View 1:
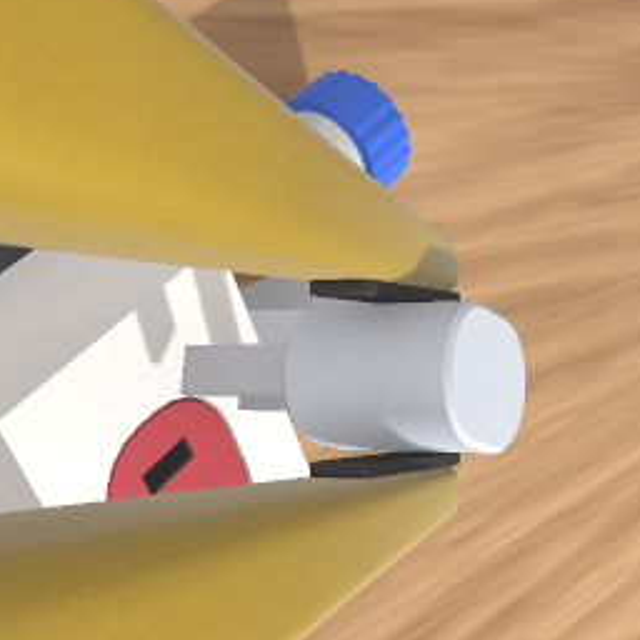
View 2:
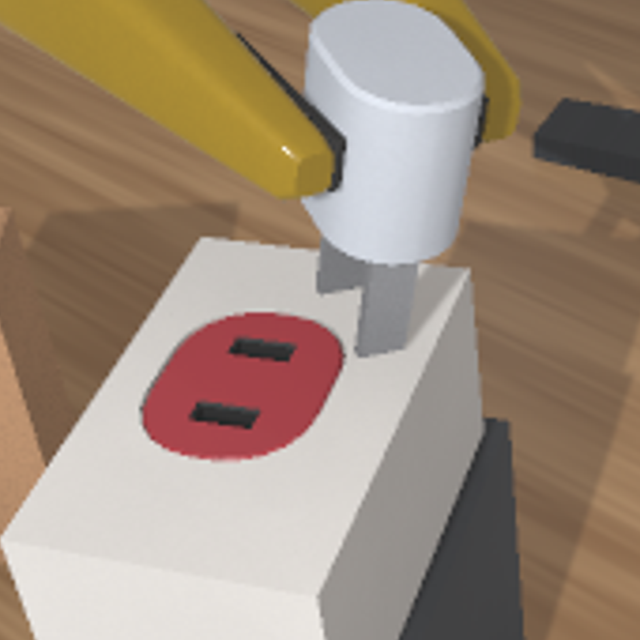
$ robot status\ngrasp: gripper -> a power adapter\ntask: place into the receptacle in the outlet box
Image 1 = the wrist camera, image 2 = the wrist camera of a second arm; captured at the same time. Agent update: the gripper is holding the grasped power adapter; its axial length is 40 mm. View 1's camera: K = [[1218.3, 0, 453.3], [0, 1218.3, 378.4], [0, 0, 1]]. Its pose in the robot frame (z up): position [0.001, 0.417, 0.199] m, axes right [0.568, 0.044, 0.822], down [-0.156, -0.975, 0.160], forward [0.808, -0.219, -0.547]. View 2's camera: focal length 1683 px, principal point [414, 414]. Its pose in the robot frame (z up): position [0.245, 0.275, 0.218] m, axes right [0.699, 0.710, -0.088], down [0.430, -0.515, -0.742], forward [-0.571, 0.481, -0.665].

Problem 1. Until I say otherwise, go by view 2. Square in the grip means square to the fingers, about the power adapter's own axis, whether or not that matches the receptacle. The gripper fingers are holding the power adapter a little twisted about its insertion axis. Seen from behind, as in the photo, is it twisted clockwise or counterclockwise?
Clockwise
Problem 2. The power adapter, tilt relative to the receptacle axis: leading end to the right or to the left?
left
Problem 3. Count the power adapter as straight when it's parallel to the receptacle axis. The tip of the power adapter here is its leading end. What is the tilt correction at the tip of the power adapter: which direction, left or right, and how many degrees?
Right, 12°
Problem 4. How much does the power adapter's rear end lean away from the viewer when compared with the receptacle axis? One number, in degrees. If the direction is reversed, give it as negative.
-4
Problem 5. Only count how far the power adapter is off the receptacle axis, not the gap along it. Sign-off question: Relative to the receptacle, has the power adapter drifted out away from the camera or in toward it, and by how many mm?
Out away from the camera, 6 mm
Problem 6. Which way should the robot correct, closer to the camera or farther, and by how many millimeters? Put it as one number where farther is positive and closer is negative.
-6 mm
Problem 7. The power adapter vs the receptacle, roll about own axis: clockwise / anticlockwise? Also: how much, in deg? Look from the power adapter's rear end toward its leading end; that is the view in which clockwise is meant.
43 deg anticlockwise
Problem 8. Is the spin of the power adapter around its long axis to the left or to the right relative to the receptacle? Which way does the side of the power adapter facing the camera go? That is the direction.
right
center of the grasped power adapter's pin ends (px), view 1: [214, 378]
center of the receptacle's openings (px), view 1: [185, 501]
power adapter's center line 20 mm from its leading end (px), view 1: [345, 378]
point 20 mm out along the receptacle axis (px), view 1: [298, 536]
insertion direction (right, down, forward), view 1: [-0.82, -0.16, 0.55]
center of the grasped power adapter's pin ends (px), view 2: [358, 320]
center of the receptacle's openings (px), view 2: [243, 381]
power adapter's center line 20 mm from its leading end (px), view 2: [376, 193]
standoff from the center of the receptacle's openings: 1 mm
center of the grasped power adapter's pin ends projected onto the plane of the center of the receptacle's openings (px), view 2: [360, 328]
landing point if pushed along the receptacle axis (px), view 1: [206, 377]
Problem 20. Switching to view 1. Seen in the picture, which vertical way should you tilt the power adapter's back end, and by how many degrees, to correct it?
Down, 11°
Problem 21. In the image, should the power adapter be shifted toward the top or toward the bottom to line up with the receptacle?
Toward the bottom
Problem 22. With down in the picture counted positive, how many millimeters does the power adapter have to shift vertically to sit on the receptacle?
17 mm
